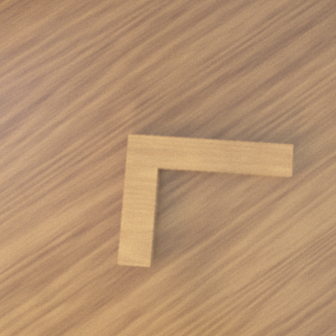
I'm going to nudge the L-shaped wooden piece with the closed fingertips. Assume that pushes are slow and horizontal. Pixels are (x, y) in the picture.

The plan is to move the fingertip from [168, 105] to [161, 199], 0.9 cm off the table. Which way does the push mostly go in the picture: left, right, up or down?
down

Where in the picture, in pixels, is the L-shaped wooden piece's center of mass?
[184, 177]

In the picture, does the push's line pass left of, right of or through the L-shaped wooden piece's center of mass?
Left of it

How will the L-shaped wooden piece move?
It slides, and turns counterclockwise by about 30° (seen from above).
